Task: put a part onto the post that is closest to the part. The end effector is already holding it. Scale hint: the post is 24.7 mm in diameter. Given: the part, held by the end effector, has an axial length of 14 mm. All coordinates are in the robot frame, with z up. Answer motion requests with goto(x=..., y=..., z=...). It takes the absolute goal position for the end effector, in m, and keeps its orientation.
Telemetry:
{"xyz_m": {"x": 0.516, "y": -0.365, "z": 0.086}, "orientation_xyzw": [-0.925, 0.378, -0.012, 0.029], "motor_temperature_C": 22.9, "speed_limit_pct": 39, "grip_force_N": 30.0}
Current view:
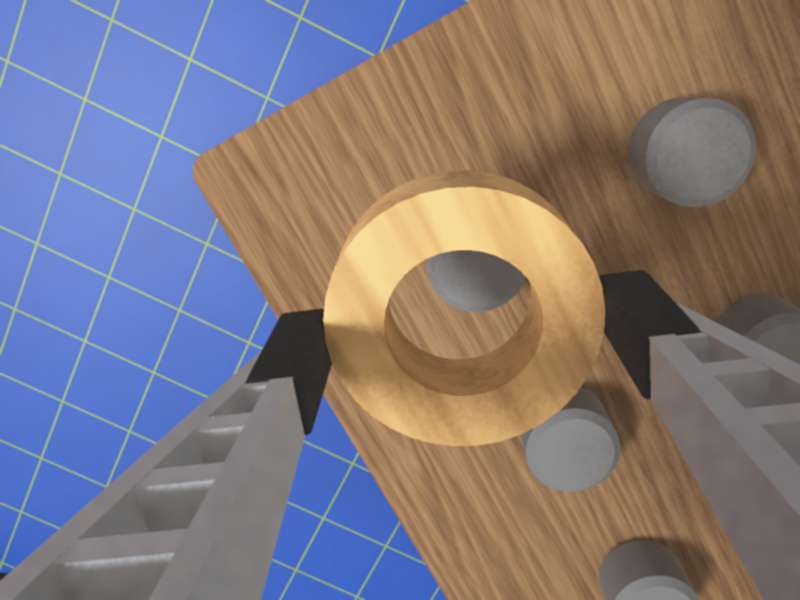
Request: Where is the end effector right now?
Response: {"x": 0.516, "y": -0.365, "z": 0.086}
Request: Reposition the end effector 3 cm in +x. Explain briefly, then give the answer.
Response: Now at {"x": 0.516, "y": -0.365, "z": 0.086}
Move by {"x": 0.030, "y": 0.000, "z": 0.000}
x: 0.516 + 0.030 = 0.546
y: -0.365 + 0.000 = -0.365
z: 0.086 + 0.000 = 0.086
Answer: goto(x=0.546, y=-0.365, z=0.086)
